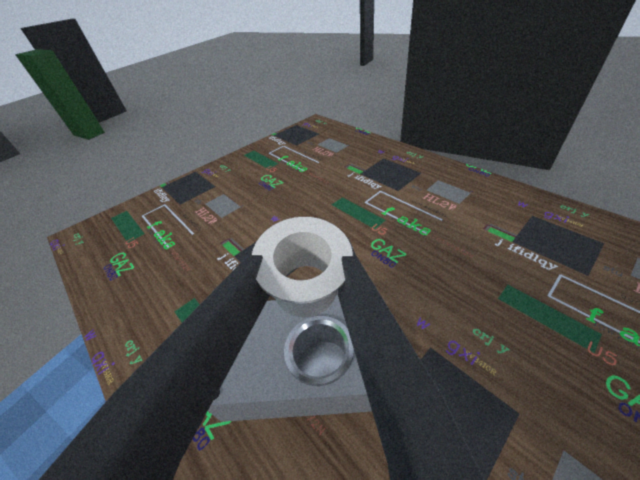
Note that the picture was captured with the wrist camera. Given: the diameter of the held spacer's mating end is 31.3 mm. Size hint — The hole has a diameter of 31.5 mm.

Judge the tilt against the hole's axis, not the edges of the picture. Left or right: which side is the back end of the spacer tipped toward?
Right

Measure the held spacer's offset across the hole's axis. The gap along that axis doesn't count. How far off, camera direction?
9.3 mm too far from the camera.

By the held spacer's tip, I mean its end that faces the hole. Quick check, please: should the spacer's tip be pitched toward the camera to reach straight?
Yes

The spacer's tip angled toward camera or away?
away
